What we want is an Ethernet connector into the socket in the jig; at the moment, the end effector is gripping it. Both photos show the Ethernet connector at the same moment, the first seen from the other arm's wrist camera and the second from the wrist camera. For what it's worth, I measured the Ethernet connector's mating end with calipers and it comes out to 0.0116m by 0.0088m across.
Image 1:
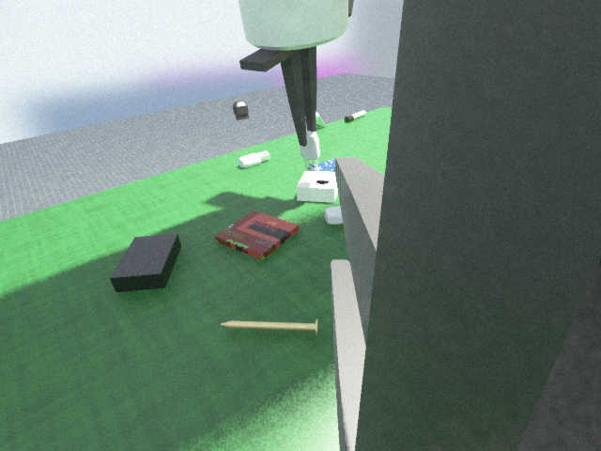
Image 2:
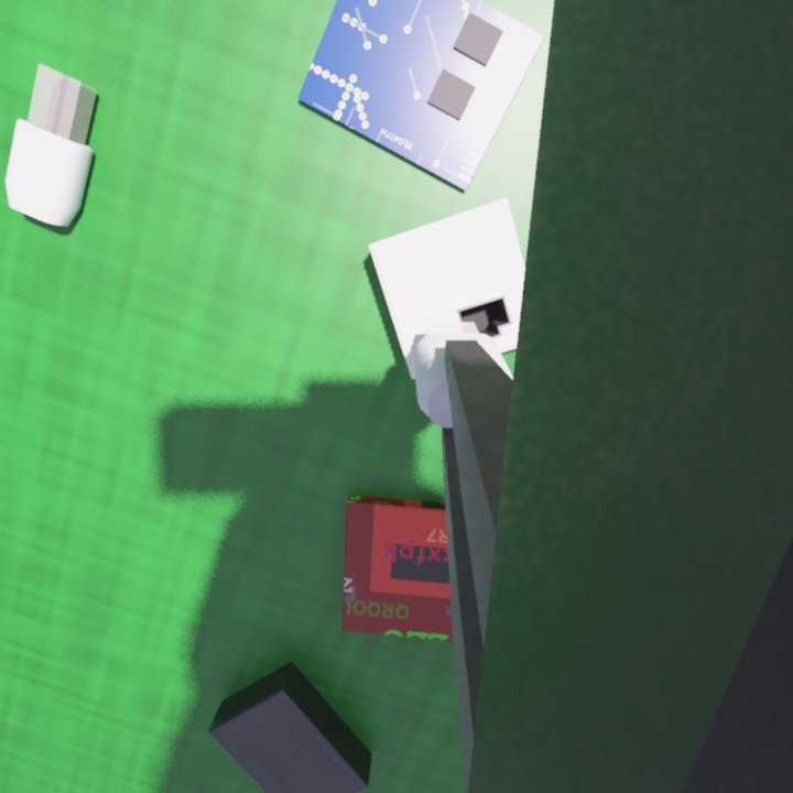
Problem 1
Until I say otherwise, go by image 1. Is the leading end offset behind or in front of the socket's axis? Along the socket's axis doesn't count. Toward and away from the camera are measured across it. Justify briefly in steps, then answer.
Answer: Leading end at [311, 169], socket at [322, 182]
Gap along the axis ≈ 12.7 mm
Pushed straight in, it lands at [312, 181]
Its miss has a component of 1.0 px away from the viewer
Scale that way ≈ 0.43 px/mm
Offset = 1.0 / 0.43 = 2.3 mm
=> Behind

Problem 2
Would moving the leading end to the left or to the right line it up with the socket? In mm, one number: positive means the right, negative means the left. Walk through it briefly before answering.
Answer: Leading end at [311, 169], socket at [322, 182]
Gap along the axis ≈ 12.7 mm
Pushed straight in, it lands at [312, 181]
Its miss has a component of 10.2 px to the left
Scale that way ≈ 1.03 px/mm
Offset = 10.2 / 1.03 = 9.9 mm
=> 9.9

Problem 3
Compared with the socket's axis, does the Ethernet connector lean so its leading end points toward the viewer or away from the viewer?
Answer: Away

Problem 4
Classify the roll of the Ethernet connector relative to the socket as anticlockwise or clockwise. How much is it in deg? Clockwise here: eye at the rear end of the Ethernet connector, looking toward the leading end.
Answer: Clockwise, 18°
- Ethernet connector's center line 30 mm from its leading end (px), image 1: [308, 141]
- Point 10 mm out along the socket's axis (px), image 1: [322, 172]
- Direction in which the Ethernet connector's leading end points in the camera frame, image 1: [0.10, 0.73, 0.67]
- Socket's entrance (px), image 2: [484, 317]
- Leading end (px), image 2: [449, 335]
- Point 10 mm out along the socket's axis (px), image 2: [488, 321]
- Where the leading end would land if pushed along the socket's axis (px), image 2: [447, 328]

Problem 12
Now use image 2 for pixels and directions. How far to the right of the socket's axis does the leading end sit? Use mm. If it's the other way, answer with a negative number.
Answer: -9.7

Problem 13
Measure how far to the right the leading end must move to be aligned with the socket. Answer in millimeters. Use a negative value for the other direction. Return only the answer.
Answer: 9.7

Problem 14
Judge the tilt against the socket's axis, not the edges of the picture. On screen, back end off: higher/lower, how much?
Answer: Lower, 11°

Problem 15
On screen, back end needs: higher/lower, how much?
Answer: Higher, 11°
